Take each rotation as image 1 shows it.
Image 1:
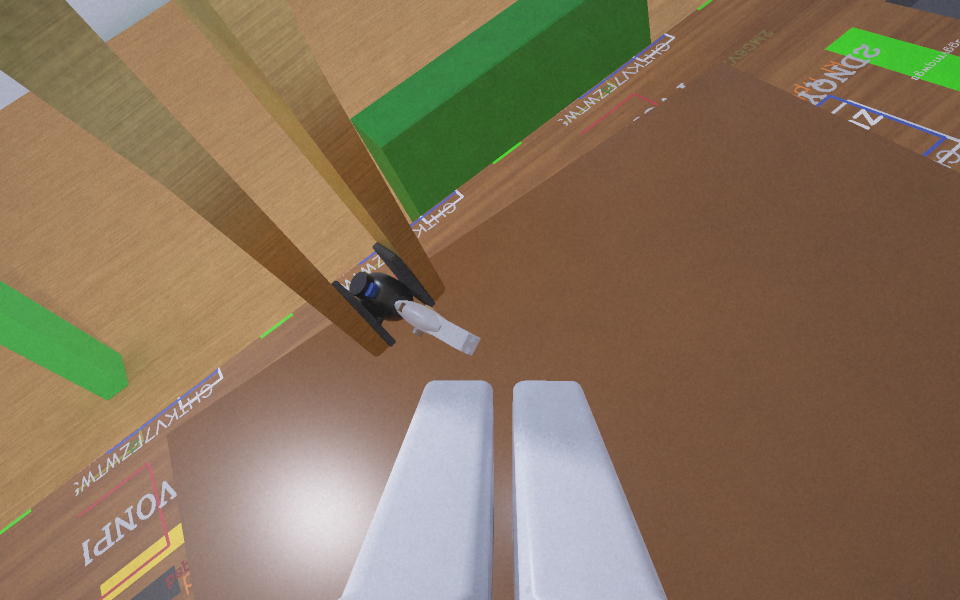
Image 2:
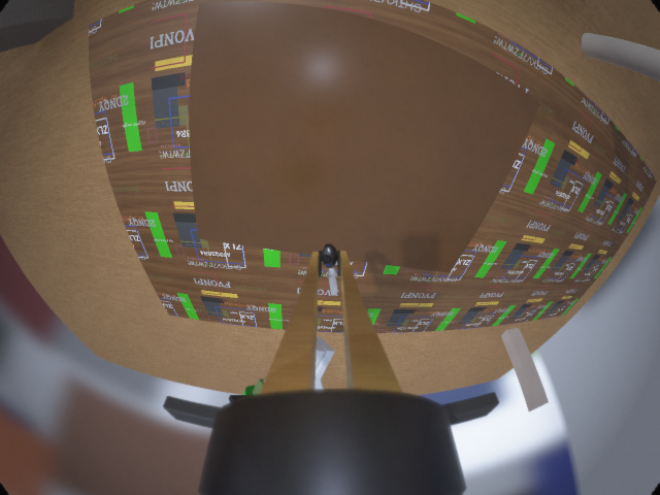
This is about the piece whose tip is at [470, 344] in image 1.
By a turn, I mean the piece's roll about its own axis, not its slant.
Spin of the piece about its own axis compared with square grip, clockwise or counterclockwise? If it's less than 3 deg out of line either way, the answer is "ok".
Counterclockwise
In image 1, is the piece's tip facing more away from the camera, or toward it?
Toward
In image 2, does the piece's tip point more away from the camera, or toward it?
Away
